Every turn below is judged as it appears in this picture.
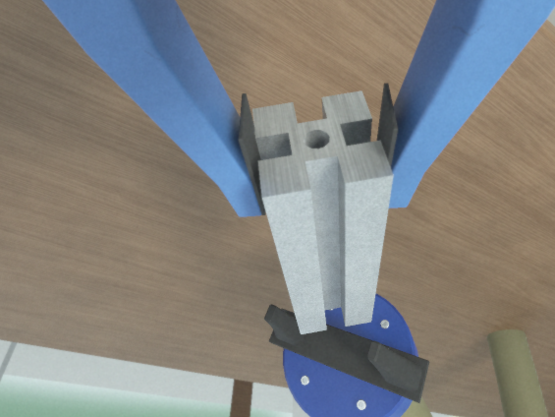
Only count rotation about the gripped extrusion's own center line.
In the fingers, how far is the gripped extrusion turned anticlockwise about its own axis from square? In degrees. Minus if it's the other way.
7
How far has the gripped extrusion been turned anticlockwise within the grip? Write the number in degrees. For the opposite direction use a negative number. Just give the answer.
7
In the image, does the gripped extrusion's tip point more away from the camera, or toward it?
away
